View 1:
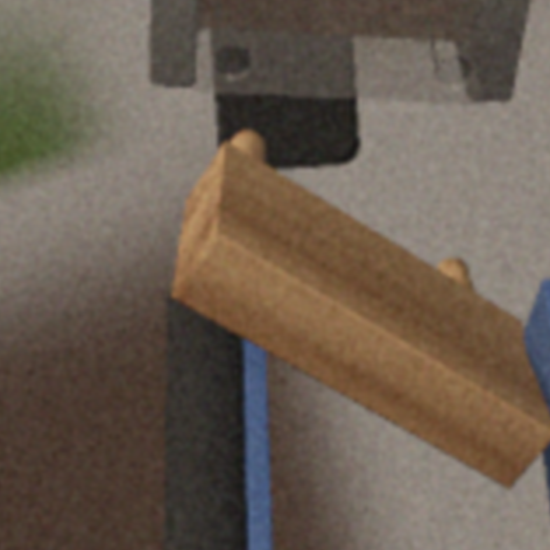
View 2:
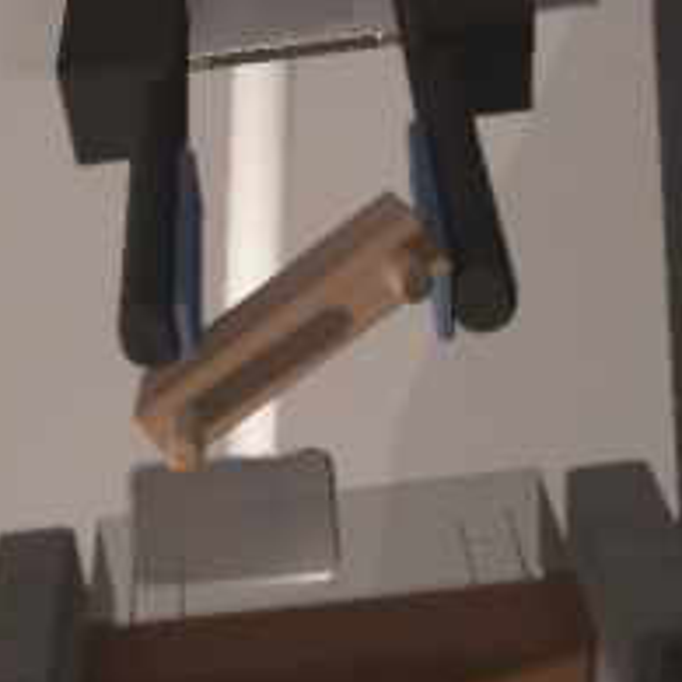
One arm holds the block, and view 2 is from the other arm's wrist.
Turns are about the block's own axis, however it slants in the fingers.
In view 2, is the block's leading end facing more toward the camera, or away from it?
Toward
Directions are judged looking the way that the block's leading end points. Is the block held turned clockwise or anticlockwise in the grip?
Clockwise
